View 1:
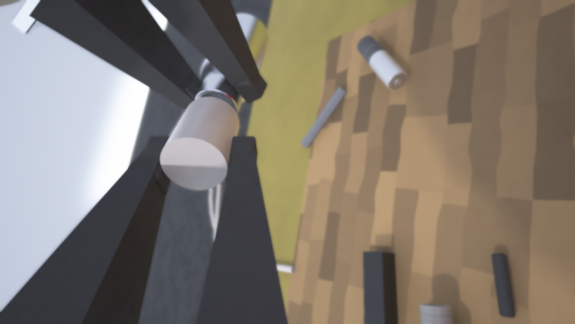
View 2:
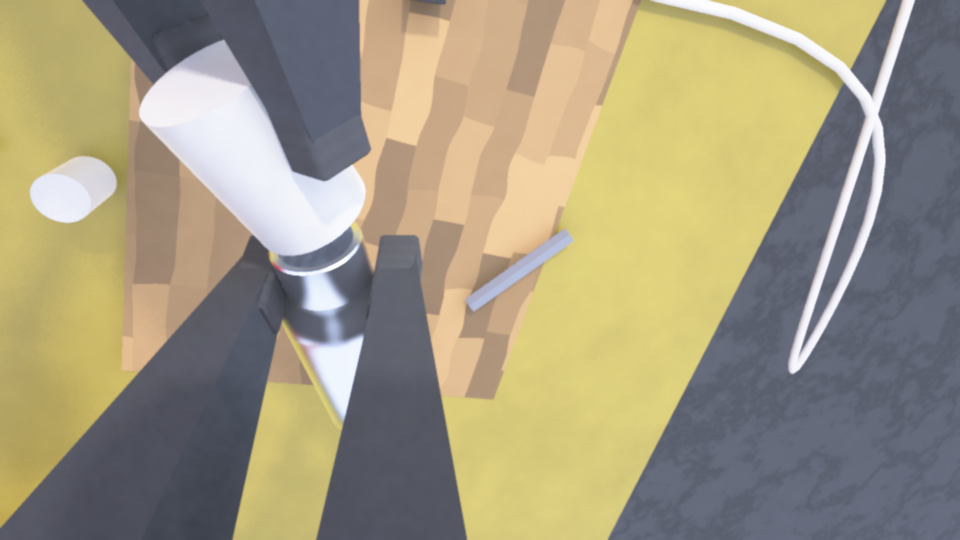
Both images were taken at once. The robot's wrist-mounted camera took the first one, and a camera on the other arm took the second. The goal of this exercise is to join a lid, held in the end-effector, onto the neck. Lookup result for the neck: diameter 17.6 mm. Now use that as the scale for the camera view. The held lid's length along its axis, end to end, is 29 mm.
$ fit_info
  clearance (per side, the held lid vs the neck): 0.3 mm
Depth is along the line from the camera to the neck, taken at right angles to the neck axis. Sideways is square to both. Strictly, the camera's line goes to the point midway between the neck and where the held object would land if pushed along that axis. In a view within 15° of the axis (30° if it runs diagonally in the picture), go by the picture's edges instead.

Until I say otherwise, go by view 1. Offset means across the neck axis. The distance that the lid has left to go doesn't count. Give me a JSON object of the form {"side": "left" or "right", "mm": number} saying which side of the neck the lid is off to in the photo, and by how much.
{"side": "right", "mm": 0.7}

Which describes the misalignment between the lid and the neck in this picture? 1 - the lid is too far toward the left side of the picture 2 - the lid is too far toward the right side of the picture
2

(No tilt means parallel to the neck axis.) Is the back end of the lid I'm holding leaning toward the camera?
Yes.

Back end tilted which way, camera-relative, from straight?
Toward the camera.

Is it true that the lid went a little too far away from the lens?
Yes

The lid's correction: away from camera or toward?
Toward the camera.
